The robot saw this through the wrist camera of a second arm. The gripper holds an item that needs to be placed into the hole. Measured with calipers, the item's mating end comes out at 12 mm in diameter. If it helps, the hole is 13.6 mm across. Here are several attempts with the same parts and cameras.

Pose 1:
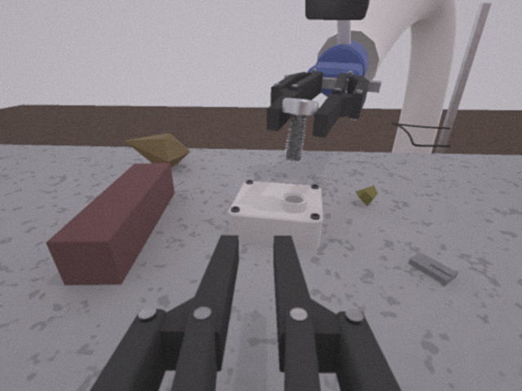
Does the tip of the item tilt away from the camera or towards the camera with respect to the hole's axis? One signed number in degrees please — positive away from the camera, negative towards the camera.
-10
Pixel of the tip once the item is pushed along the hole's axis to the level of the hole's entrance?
[290, 200]
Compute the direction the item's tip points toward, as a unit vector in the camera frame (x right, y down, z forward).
[-0.11, 0.95, 0.30]
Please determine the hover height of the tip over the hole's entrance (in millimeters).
30.3 mm

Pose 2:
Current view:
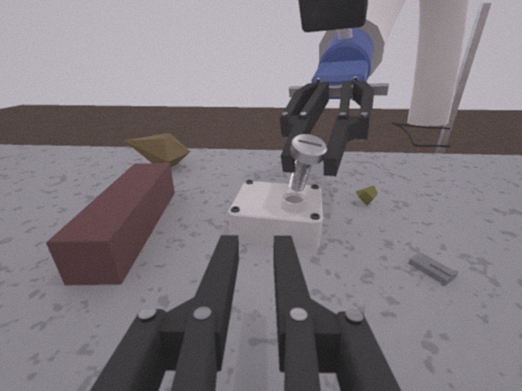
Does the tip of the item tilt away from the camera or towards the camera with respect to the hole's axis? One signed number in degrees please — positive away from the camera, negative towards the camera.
17
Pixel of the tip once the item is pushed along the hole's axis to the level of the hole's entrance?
[296, 195]
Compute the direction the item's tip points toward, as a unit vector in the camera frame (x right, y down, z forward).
[-0.13, 0.70, 0.70]
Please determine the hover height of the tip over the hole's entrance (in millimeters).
6.8 mm

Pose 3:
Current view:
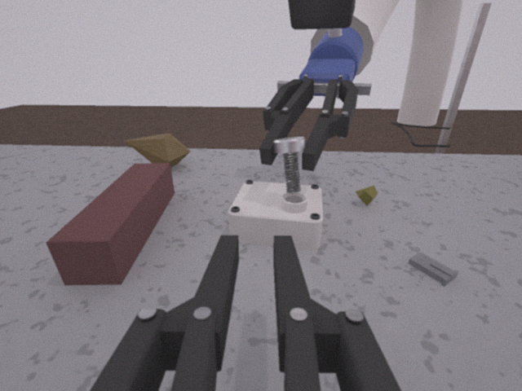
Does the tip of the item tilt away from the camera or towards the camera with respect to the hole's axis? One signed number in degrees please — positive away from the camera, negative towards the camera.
-11
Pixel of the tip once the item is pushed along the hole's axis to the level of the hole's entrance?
[293, 196]
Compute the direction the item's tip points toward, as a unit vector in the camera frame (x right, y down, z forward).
[0.11, 0.96, 0.26]
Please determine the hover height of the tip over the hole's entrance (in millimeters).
3.7 mm

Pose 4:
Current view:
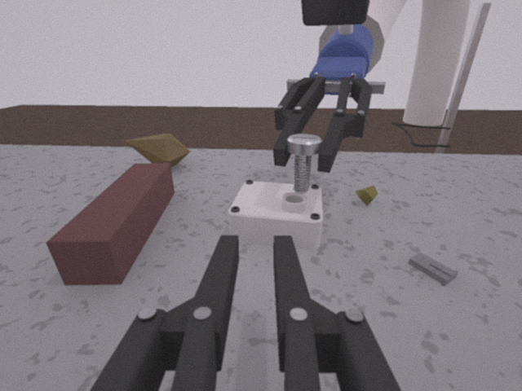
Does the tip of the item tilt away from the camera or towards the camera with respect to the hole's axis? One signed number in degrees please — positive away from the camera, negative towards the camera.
0
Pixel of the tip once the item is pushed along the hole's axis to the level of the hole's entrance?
[300, 197]
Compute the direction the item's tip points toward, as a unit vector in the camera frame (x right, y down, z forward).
[0.00, 0.89, 0.45]
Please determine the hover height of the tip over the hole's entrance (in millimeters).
6.0 mm

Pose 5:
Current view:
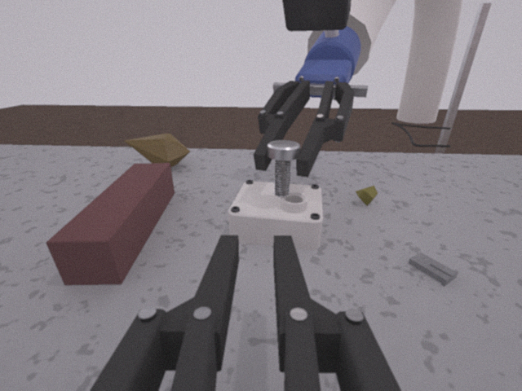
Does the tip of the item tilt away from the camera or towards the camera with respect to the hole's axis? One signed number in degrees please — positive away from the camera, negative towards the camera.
-2
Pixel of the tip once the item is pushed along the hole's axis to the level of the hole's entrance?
[281, 194]
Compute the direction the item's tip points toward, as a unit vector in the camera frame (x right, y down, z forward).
[-0.01, 0.90, 0.43]
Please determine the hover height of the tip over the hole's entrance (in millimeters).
0.3 mm

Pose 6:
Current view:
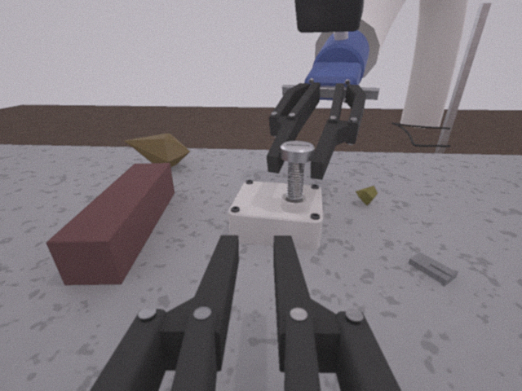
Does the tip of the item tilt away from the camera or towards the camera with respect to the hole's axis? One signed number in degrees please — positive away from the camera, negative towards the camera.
0
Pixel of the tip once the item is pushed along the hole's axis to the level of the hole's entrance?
[294, 197]
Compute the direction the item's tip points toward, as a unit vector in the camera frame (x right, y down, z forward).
[0.00, 0.89, 0.45]
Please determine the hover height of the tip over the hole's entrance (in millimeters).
0.9 mm

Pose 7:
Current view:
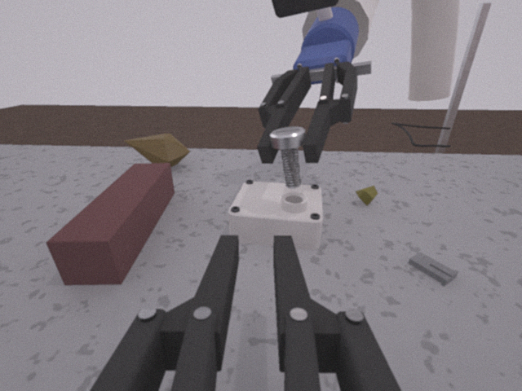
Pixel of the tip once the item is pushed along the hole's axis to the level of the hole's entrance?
[292, 200]
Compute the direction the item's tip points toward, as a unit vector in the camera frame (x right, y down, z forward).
[0.15, 0.88, 0.44]
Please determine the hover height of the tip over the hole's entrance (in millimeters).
12.0 mm
